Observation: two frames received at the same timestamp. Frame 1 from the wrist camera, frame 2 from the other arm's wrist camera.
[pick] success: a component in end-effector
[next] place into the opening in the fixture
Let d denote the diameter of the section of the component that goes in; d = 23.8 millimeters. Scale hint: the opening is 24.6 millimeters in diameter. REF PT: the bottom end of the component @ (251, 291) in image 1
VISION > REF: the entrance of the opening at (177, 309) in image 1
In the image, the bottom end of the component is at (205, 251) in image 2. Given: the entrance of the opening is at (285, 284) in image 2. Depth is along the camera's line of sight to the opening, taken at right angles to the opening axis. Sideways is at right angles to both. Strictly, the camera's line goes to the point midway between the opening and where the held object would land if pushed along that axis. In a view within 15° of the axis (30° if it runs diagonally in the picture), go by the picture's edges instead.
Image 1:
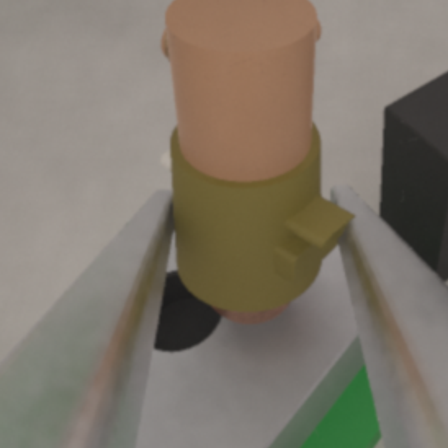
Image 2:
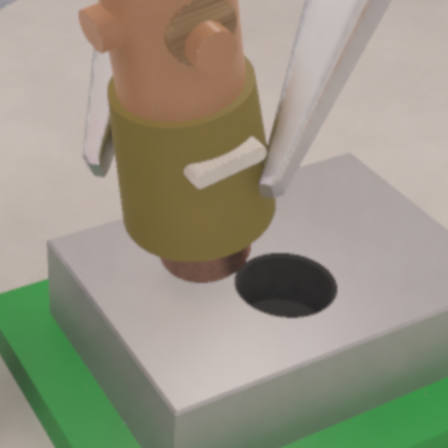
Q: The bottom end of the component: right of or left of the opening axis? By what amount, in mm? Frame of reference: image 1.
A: 20.8 mm right

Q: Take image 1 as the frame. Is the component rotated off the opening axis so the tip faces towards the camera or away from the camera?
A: Towards

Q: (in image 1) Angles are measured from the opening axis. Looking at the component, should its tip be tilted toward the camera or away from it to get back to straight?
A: away

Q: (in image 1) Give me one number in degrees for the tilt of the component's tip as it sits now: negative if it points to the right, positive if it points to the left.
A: +8°
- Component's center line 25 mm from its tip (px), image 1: (248, 227)
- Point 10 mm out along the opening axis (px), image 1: (170, 291)
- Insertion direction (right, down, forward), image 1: [0.07, 0.62, 0.78]
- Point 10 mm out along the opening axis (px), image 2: (289, 252)
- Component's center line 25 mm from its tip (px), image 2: (194, 177)
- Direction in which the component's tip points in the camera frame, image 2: [0.11, 0.76, 0.64]
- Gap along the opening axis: 5.1 mm
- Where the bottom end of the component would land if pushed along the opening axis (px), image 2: (204, 266)
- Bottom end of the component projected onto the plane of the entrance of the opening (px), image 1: (253, 300)
